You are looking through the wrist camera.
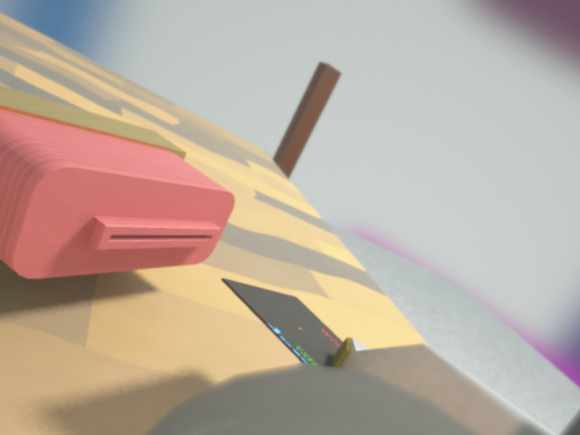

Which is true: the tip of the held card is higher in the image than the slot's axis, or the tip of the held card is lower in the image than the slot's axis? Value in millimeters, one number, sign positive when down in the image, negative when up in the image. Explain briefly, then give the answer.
Tip at [264, 289], slot at [168, 237]
Gap along the axis ≈ 47.7 mm
Pushed straight in, it lands at [169, 220]
Its miss has a component of 14.6 px up in the image
Scale that way ≈ 2.58 px/mm
Offset = 14.6 / 2.58 = 5.7 mm
Answer: -5.7

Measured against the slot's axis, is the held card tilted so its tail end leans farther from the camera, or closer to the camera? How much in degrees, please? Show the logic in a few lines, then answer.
Tip at [264, 289]
30 mm back along its center line: [321, 345]
If it were straight, that would be at [330, 337]
The difference has a component of 1.3 px closer to the camera
At about 0.58 px/mm, that's 1.3 / 0.58 = 2.2 mm
Its tail end leans asin(2.2 / 30) = 4° that way, so its tip points farther from the camera
Answer: 4° closer

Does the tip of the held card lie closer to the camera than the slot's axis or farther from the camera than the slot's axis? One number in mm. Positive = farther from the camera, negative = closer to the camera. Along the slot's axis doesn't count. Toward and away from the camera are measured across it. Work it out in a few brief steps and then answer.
Tip at [264, 289], slot at [168, 237]
Gap along the axis ≈ 47.7 mm
Pushed straight in, it lands at [169, 220]
Its miss has a component of 10.5 px closer to the camera
Scale that way ≈ 1.59 px/mm
Offset = 10.5 / 1.59 = 6.6 mm
Answer: -6.6

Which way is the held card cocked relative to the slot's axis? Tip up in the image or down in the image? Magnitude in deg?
8° up

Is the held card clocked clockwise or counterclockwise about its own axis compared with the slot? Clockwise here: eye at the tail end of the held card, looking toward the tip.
clockwise

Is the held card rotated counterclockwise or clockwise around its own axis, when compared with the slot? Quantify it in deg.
12° clockwise
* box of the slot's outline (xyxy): [110, 235, 212, 240]
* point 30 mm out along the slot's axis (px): [225, 279]
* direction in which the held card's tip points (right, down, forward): [-0.70, -0.65, 0.28]
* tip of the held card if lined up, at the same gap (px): [260, 305]
